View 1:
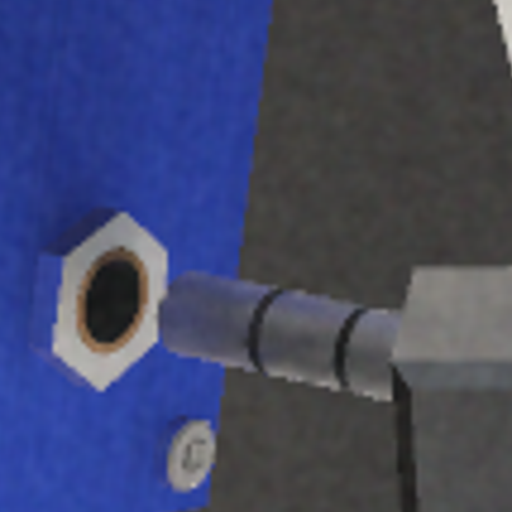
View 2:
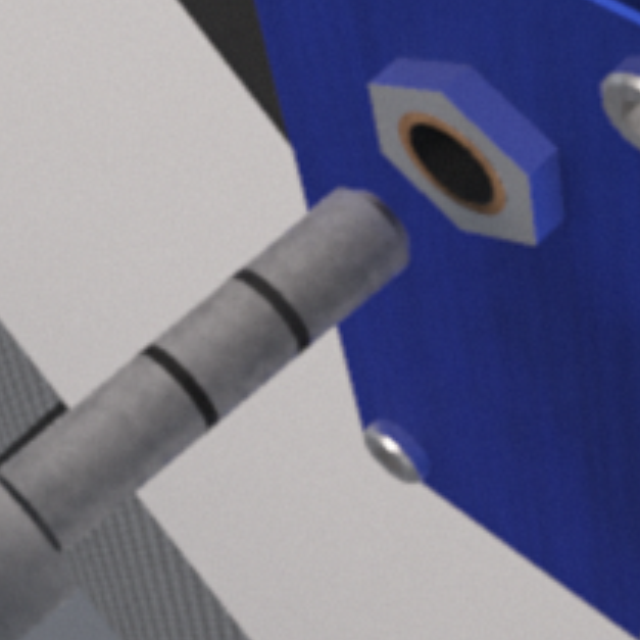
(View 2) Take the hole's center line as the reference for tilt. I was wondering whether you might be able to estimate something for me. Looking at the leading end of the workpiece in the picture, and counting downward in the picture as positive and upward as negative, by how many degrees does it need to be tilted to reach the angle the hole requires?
-3°
